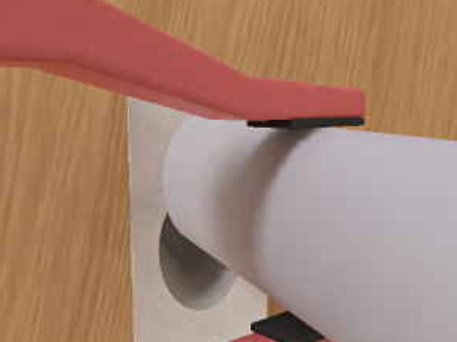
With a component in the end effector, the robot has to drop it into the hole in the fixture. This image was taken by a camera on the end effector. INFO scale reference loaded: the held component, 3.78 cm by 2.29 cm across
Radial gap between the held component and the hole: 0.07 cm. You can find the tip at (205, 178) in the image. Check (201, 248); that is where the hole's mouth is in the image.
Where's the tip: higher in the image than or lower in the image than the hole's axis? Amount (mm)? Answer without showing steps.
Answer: 23.8 mm higher
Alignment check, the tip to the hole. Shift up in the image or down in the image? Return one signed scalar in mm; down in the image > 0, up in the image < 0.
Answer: +23.8
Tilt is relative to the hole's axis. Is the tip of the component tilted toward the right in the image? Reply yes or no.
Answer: no
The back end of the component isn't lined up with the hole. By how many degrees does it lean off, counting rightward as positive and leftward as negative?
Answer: +12°
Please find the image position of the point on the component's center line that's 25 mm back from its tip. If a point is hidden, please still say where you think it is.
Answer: (234, 190)
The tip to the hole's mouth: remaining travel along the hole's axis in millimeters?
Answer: Unclear from nearly end-on: roughly 3 to 25 mm. A look from the side would help.
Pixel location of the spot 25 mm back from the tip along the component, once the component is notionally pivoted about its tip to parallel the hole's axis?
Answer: (212, 191)
